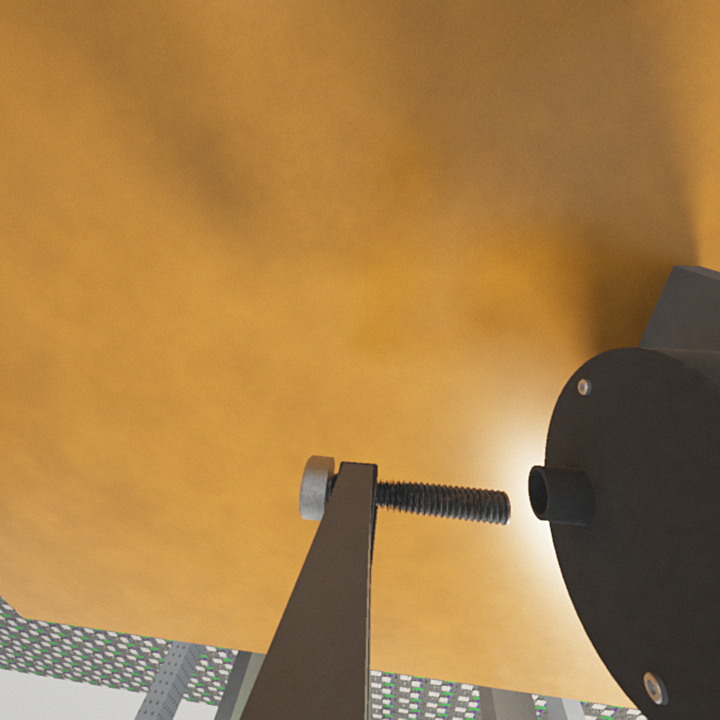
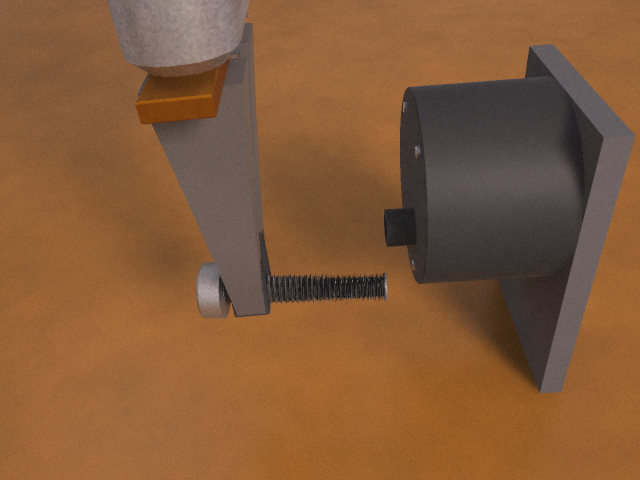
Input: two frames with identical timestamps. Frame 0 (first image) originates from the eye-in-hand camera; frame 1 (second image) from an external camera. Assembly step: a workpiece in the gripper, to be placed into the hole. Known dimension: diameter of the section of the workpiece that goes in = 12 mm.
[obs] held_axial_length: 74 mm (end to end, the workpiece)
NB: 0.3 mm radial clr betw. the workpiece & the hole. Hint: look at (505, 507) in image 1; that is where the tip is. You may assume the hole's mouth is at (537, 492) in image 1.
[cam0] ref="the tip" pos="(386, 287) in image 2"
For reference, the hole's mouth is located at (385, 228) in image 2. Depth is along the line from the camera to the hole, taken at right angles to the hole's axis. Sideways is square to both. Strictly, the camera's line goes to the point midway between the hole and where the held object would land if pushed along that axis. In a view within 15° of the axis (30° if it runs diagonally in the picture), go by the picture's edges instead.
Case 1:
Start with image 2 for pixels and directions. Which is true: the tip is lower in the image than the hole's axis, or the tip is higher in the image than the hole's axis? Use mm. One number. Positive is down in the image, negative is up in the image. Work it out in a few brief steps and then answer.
Tip at (386, 287), hole at (385, 228)
Gap along the axis ≈ 1.9 mm
Pushed straight in, it lands at (391, 286)
Its miss has a component of 58.7 px down in the image
Scale that way ≈ 2.46 px/mm
Offset = 58.7 / 2.46 = 23.9 mm
Answer: +23.9

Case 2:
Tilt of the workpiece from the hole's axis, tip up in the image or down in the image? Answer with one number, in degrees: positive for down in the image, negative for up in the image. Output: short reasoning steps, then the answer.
Tip at (386, 287)
50 mm back along its center line: (262, 289)
If it were straight, that would be at (262, 294)
The difference has a component of 5.4 px up in the image
At about 2.49 px/mm, that's 5.4 / 2.49 = 2.2 mm
Its back end leans asin(2.2 / 50) = 3° that way, so its tip points down in the image
Answer: +3

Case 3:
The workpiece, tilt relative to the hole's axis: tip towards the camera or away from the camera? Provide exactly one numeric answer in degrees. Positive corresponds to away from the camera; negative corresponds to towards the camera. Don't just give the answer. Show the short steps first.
If it were straight, the workpiece would be seen about 86° from end-on
It's seen about 87° from end-on
Its back end leans 87 - 86 = 1° away from the camera, so its tip points towards the camera
Answer: -1

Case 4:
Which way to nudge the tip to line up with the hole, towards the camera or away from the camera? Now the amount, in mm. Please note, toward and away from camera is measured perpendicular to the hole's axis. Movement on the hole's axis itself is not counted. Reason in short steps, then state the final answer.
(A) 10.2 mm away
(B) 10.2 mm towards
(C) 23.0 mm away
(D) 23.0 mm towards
Image 2: tip at (386, 287), hole at (385, 228)
Image 1: tip at (505, 507), hole at (537, 492)
Let g be the gap along the axis, d the offset away from image 2's camera, and s the offset downward in image 2
s ≈ 23.9 mm
In image 2 it looks 1.0 mm out along the axis: 1.0 g + 0.07 d = 1.0
In image 1 it looks 6.5 mm across the axis (down is positive): -0.99 d - 0.15 s = 6.5
Solving: g = 1.7 mm, d = -10.2 mm
Answer: A
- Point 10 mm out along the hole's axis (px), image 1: (503, 488)
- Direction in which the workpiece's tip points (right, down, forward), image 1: [0.99, 0.08, -0.07]
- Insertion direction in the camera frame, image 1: [0.99, 0.05, -0.11]
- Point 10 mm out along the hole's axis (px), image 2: (361, 229)
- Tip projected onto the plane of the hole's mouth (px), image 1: (510, 508)

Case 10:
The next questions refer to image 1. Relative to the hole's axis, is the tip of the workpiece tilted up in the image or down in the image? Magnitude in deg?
1 degree down

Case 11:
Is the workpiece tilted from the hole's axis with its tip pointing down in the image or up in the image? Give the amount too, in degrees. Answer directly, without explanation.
1 degree down
